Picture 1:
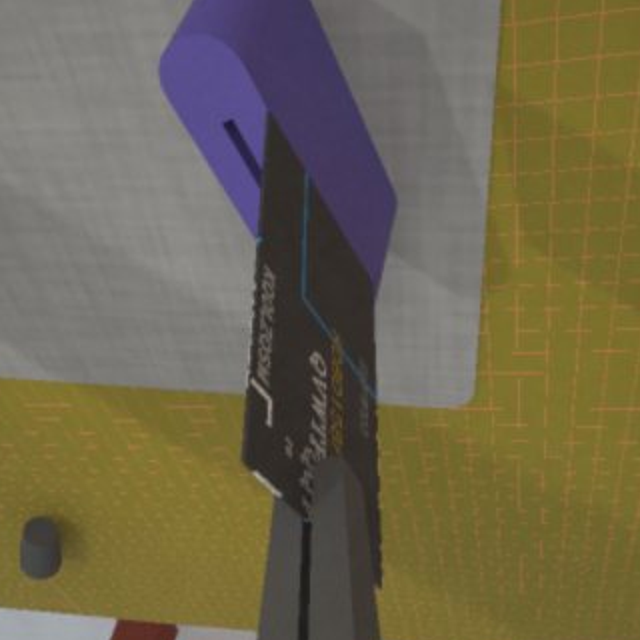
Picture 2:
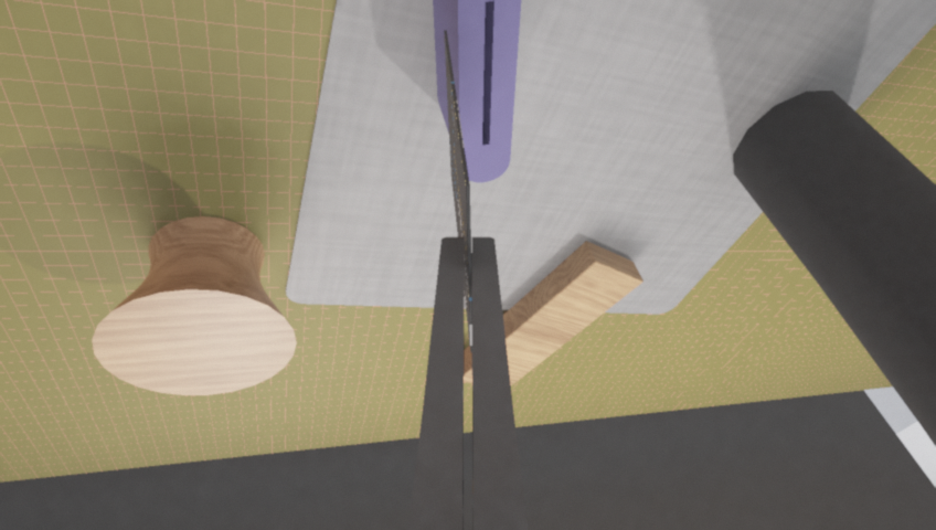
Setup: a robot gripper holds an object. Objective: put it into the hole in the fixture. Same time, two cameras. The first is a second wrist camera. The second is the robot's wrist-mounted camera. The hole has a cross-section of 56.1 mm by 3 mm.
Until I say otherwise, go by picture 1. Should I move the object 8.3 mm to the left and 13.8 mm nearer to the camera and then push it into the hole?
Not yet. That move goes the wrong way. Tilt the object's rear end 11 deg to the left, pivoting on its tip. Shift the object 8.3 mm to the left and 13.8 mm further from the camera. Then push it straight in.
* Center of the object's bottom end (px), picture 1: [326, 206]
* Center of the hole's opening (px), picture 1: [285, 221]
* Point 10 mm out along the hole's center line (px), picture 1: [276, 247]
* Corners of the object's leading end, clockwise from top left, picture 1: [269, 117], [273, 115], [371, 279], [368, 280]
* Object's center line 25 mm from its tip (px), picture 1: [325, 285]
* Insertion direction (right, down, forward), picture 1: [0.19, -0.82, 0.53]
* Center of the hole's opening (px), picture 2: [487, 80]
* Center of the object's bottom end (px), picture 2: [449, 108]
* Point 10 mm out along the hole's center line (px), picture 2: [494, 96]
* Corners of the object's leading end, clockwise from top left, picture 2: [444, 34], [446, 34], [453, 171], [450, 171]
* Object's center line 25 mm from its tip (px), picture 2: [453, 146]
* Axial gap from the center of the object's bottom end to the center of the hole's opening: 6.9 mm
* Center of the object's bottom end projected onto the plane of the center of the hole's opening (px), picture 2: [445, 97]
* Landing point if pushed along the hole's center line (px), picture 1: [331, 188]
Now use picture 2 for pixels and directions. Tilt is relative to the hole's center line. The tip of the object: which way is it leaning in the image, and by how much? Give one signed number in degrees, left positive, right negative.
-5°
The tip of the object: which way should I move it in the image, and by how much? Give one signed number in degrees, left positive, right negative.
5°
